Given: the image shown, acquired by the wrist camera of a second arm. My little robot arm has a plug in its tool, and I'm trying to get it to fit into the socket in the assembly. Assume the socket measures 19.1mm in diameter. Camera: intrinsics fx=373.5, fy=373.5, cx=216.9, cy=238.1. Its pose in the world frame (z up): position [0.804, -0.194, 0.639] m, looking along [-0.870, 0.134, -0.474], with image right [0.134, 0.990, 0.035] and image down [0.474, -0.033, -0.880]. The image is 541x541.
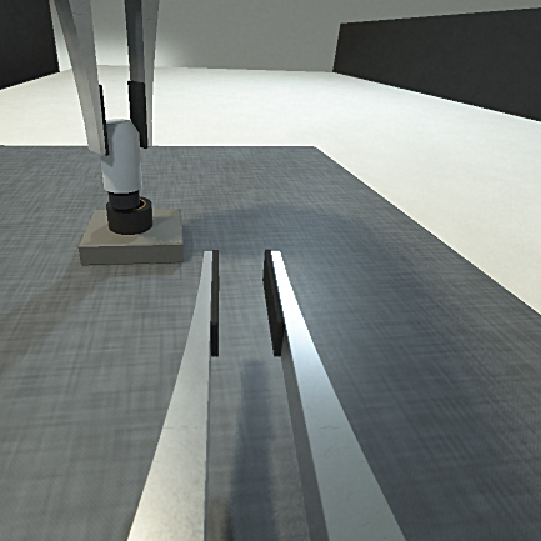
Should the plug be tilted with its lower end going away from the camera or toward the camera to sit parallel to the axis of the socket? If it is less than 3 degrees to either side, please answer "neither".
neither
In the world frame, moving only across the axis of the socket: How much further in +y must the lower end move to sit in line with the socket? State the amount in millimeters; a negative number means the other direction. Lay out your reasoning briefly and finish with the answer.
Move right ≈ 2.6 mm, along [-0.11, 0.99, 0.00]
Move away from the camera ≈ 5.6 mm, along [-0.99, -0.11, 0.00]
y: 2.6 × 0.99 + 5.6 × -0.11 = 2.0 mm
Answer: 2.0
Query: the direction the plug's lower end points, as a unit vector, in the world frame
[0.00, 0.00, -1.00]
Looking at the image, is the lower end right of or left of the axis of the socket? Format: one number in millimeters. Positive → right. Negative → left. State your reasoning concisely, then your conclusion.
Lower end at (125, 207), socket at (129, 204)
Gap along the axis ≈ 0.4 mm
Pushed straight in, it lands at (125, 207)
Its miss has a component of 4.2 px left
Scale that way ≈ 1.6 px/mm
Offset = 4.2 / 1.6 = 2.6 mm
Answer: -2.6
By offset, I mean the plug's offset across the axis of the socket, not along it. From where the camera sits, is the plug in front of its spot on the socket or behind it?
in front
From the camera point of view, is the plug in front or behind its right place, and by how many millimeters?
In front, 5.6 mm
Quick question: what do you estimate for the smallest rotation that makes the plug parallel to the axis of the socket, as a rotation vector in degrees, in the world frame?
[0, 0, 0]
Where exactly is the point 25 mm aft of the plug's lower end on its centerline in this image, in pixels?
(121, 169)
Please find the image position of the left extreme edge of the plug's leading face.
(114, 208)
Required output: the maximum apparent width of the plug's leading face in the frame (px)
21 px
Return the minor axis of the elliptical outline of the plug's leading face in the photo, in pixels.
8 px
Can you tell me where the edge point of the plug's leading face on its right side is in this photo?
(135, 206)
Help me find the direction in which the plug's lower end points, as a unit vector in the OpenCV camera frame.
[-0.04, 0.88, 0.47]
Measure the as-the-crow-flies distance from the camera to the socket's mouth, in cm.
25.0 cm
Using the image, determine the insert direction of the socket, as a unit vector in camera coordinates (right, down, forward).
[-0.03, 0.88, 0.47]
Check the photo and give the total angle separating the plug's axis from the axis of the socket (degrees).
0 degrees
